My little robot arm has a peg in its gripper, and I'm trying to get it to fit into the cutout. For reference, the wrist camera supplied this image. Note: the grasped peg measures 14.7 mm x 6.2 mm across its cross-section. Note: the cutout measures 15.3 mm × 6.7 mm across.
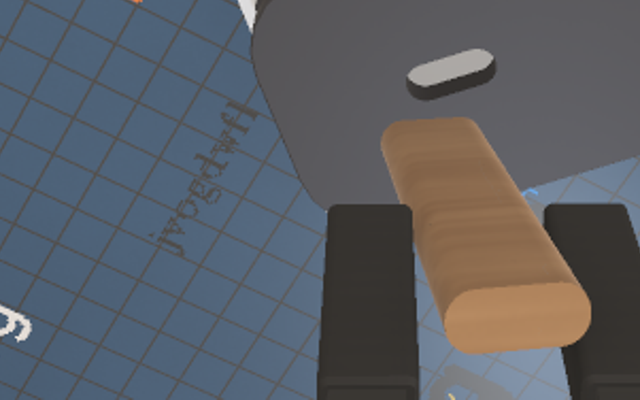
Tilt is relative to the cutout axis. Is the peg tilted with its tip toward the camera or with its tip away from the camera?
It's tilted 16° with its tip away from the camera.
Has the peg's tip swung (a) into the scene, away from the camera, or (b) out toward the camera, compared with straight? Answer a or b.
a
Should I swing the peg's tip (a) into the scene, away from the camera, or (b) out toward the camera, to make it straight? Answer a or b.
b
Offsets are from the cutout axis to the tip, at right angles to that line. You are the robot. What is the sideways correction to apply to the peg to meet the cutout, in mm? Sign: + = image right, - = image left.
+4.0 mm
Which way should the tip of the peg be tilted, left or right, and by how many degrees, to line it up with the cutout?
Right, 9 degrees
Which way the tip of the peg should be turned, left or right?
It should be turned to the right.
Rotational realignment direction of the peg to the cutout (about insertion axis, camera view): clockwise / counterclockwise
counterclockwise
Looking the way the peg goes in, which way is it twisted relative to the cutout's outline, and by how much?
Clockwise, 19°
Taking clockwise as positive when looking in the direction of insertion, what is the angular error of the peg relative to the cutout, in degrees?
19°
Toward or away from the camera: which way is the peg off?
Toward the camera
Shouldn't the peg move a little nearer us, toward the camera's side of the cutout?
No
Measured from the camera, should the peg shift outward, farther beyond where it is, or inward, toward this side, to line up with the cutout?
Outward
